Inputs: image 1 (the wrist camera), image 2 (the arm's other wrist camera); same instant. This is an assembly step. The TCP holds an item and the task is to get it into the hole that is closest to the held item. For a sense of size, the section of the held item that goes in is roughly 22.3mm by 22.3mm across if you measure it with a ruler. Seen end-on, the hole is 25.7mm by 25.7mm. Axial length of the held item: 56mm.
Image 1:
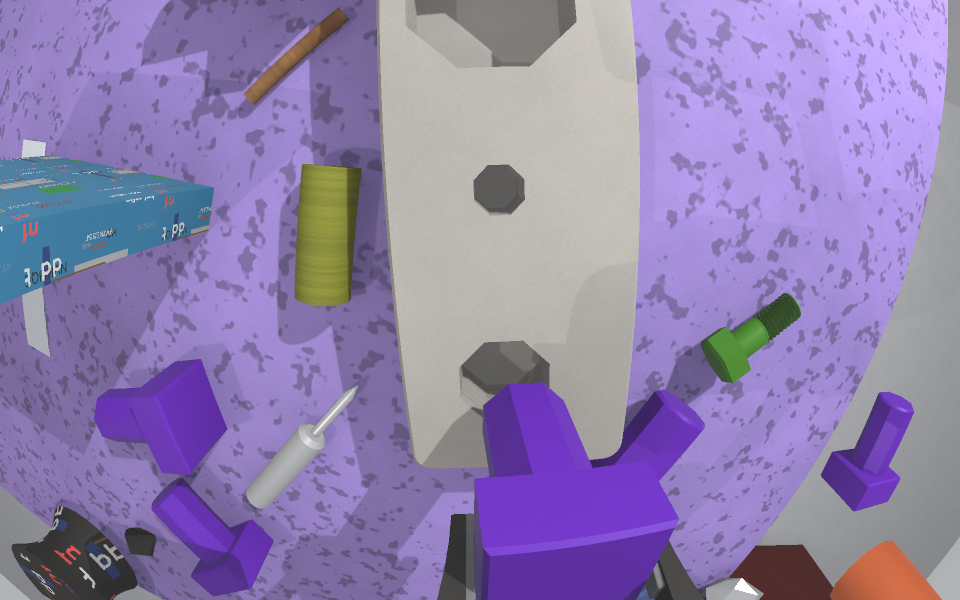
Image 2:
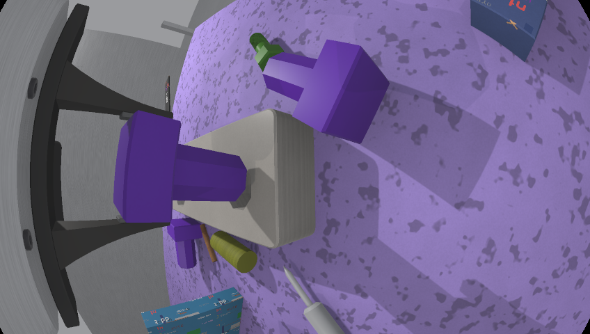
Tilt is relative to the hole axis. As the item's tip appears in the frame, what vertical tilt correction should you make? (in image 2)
Tip tilted up

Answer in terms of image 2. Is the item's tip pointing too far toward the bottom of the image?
Yes

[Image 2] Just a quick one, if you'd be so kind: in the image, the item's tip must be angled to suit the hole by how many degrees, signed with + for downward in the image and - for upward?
-4.7°

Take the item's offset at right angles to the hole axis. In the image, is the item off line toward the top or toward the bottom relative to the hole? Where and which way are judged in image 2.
Toward the top

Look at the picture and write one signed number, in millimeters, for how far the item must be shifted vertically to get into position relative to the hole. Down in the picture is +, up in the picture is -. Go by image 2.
+4 mm

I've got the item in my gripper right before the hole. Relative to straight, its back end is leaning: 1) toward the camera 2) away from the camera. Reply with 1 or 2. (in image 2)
1

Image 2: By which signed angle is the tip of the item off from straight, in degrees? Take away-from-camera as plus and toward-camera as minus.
+6.7°

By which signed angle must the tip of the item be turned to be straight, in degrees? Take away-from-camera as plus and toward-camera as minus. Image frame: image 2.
-6.7°

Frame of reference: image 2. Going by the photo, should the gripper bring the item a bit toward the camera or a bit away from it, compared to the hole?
A bit away from the camera, 7 mm.

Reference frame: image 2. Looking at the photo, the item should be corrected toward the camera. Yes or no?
No

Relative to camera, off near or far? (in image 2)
Near
